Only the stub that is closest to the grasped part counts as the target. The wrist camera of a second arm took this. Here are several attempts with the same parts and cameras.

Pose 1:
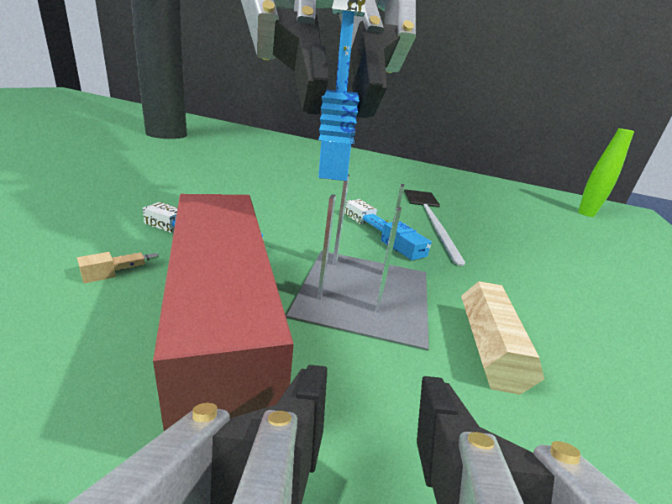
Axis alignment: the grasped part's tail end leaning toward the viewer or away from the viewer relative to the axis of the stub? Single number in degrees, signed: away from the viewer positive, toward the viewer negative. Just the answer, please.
0
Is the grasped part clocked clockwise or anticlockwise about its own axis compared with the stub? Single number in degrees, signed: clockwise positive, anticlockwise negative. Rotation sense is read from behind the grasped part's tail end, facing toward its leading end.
-10
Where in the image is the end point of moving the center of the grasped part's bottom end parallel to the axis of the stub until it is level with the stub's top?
(330, 197)
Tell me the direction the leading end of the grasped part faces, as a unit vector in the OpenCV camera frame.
[-0.10, 0.88, 0.46]

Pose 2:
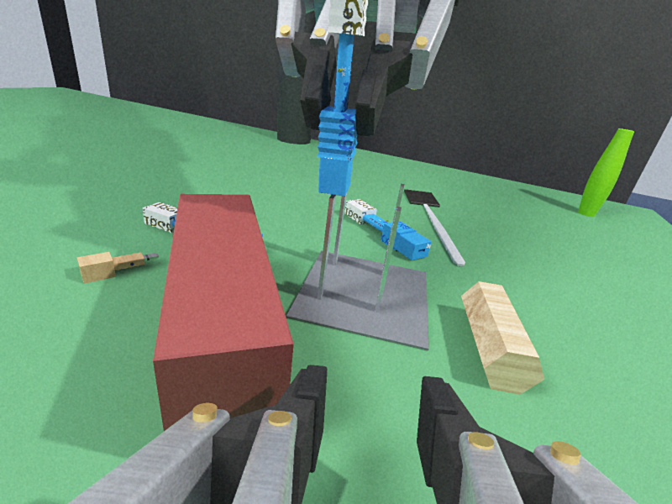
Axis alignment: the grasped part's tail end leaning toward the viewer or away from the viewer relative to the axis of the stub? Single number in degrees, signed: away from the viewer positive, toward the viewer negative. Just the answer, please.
-2
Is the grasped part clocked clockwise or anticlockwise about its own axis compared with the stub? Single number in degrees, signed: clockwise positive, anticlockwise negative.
-1
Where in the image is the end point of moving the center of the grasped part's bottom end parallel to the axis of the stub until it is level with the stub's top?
(333, 197)
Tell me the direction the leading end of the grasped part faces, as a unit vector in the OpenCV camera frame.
[-0.08, 0.86, 0.50]

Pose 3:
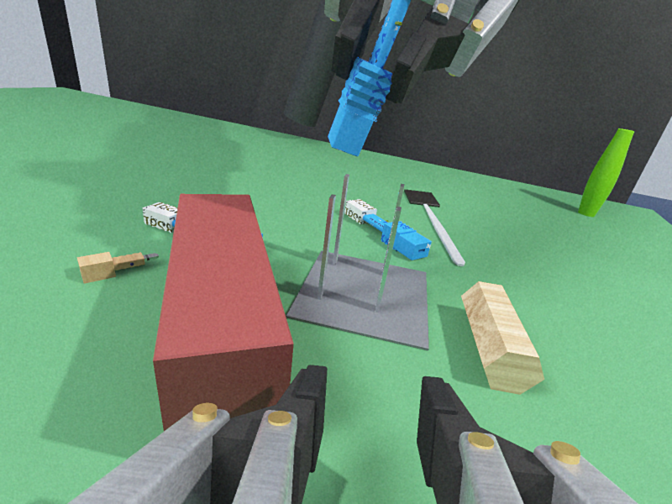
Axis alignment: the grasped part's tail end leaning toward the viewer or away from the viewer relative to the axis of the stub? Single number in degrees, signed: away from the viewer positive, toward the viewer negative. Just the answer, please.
-2
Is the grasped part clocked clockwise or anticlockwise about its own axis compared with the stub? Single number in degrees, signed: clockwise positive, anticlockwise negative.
-20
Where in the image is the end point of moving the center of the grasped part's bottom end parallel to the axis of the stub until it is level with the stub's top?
(336, 196)
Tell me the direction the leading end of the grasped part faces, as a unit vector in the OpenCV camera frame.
[-0.37, 0.80, 0.48]

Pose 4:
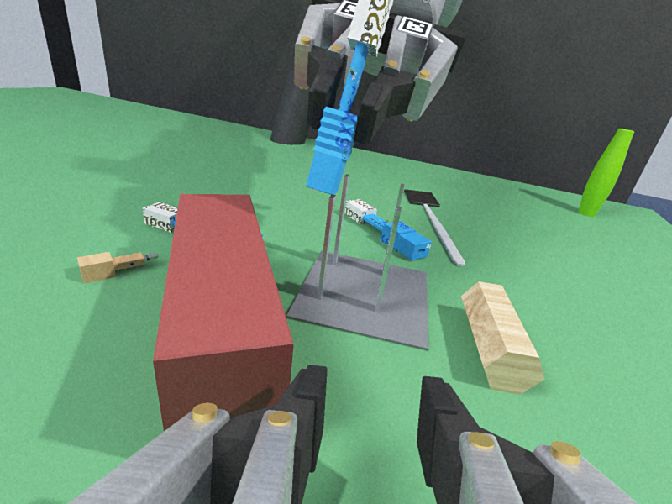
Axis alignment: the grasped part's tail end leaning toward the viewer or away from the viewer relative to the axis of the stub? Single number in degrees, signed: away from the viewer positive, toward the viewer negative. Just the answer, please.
13
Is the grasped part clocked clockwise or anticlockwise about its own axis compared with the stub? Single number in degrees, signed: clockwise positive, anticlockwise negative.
0
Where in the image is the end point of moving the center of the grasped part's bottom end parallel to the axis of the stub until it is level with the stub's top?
(321, 197)
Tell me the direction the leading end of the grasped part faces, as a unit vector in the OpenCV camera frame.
[-0.29, 0.93, 0.24]

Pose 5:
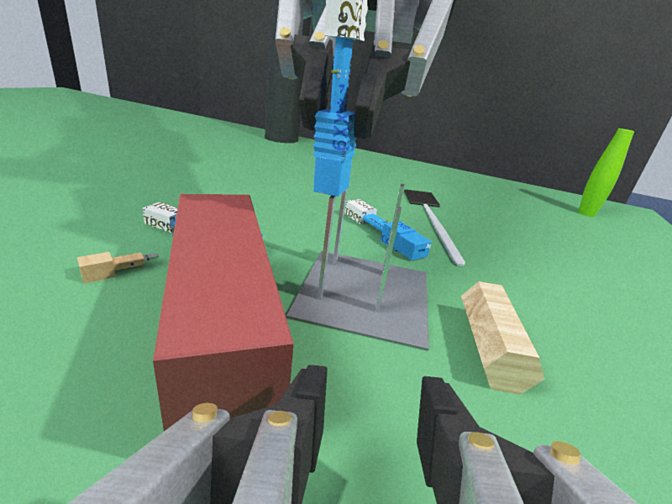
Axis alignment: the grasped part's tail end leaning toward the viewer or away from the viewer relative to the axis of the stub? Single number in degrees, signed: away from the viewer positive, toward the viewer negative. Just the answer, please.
0
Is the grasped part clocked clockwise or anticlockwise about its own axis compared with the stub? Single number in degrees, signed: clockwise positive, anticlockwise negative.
7
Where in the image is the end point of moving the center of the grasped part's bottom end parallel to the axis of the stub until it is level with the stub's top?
(330, 195)
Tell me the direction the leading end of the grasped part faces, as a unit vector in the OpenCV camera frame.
[-0.09, 0.88, 0.46]

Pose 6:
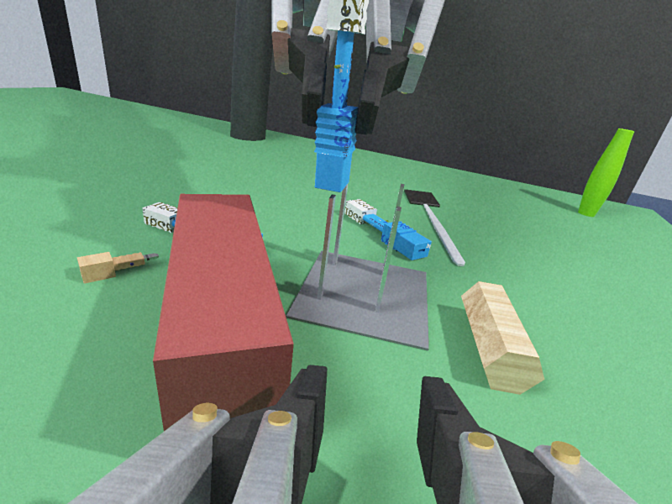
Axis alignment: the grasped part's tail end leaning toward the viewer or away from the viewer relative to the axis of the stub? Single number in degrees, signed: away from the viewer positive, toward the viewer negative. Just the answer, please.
-2
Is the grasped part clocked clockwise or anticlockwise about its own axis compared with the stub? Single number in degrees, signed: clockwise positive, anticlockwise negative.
4
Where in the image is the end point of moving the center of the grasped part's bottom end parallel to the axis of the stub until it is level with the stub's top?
(331, 195)
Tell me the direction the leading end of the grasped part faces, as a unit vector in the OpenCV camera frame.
[-0.09, 0.87, 0.49]
